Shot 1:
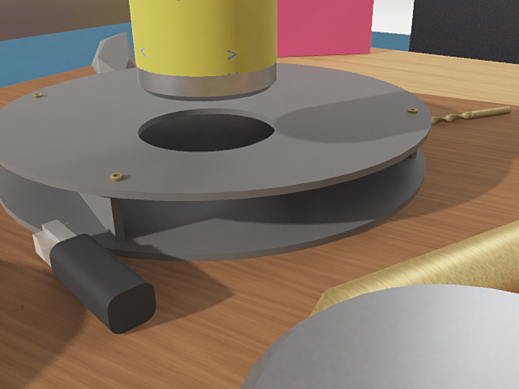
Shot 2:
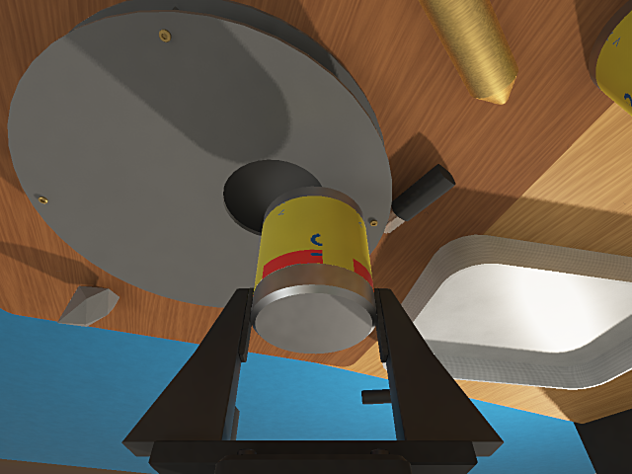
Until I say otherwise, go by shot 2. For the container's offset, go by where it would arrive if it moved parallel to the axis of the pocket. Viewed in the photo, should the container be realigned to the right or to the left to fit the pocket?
Left

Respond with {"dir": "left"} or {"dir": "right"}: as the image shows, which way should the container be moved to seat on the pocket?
{"dir": "left"}

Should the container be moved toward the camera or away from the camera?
away from the camera
